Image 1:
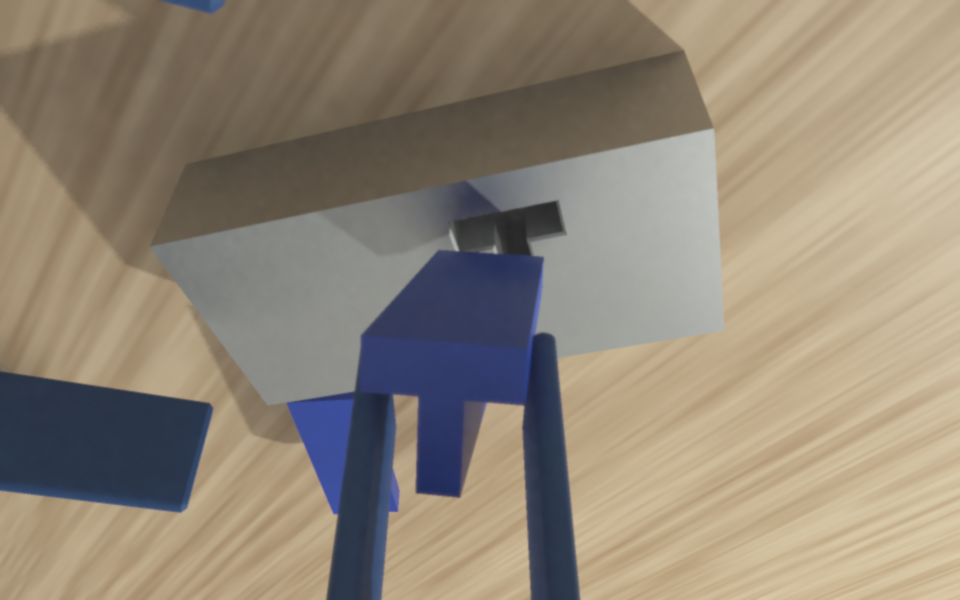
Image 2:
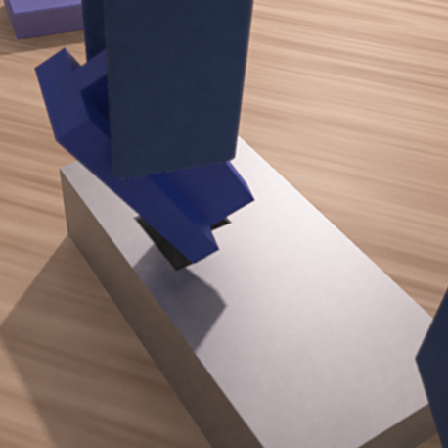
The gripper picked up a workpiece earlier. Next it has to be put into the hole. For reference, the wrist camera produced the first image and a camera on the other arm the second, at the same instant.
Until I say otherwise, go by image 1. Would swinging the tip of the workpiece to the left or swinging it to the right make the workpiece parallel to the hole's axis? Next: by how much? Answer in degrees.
5° left
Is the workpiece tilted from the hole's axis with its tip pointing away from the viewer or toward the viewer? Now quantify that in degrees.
32° away
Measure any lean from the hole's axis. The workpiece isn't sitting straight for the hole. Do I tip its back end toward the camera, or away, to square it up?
Away
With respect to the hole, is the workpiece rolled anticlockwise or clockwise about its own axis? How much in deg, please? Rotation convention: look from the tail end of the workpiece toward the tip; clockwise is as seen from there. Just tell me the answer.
15° clockwise
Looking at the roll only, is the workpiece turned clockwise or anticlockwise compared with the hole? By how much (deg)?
15° clockwise
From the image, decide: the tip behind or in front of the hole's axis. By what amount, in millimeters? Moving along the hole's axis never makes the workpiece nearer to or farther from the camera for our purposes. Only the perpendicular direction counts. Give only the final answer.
3.9 mm behind
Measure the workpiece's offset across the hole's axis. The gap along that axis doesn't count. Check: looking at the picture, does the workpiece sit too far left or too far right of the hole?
Too far left
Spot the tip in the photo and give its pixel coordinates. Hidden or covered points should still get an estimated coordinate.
(488, 304)
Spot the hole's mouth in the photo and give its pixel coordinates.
(513, 252)
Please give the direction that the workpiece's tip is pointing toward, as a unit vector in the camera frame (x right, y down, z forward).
[0.12, -0.23, 0.97]
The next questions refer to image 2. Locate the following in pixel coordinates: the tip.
(215, 212)
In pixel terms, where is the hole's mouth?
(189, 228)
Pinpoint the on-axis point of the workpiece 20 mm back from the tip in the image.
(173, 165)
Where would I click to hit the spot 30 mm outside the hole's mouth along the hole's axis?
(196, 116)
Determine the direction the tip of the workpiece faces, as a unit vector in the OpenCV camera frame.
[0.45, 0.40, 0.80]
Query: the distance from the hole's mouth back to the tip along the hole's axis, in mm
7.9
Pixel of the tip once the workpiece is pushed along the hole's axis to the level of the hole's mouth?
(213, 238)
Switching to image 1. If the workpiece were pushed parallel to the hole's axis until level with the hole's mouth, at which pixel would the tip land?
(487, 270)
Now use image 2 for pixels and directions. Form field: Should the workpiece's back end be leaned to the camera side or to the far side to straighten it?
The back end should be leaned 20° to the far side.
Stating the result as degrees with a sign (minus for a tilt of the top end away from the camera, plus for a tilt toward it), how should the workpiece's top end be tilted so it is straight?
-20°
